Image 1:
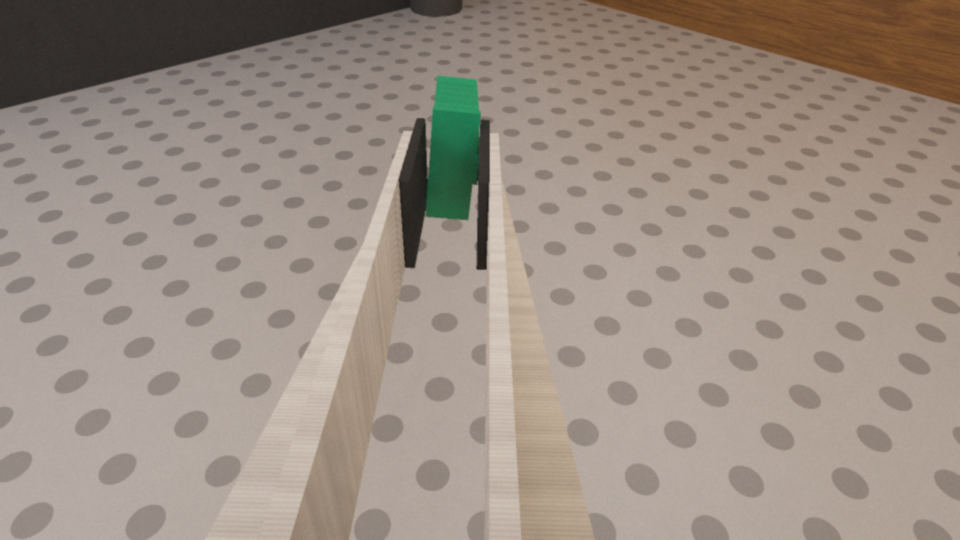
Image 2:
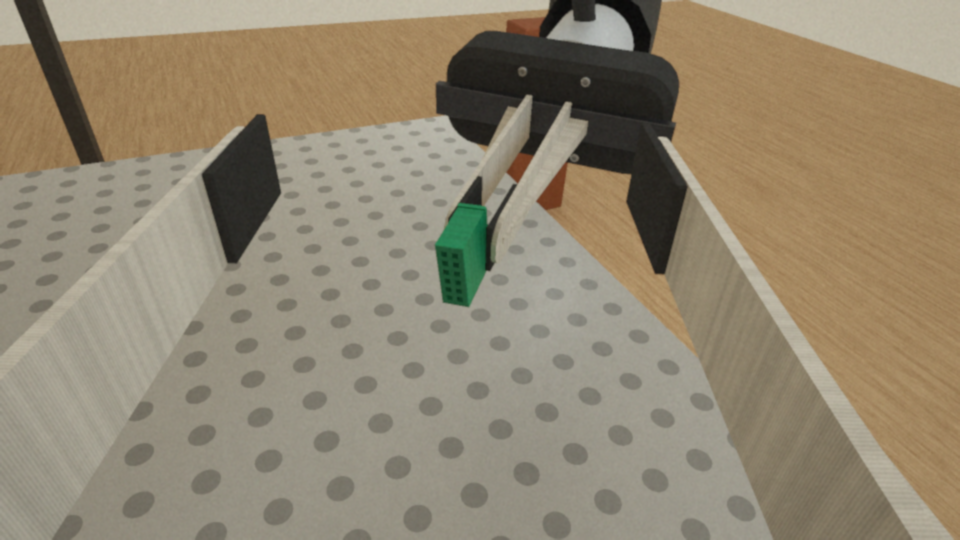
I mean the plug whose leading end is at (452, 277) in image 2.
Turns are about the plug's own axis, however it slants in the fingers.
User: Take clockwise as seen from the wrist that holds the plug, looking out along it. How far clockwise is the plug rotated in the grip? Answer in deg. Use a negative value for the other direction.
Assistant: 5
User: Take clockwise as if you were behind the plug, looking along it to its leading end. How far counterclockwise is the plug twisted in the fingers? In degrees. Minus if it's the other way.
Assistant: -5
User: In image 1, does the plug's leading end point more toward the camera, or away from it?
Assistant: away
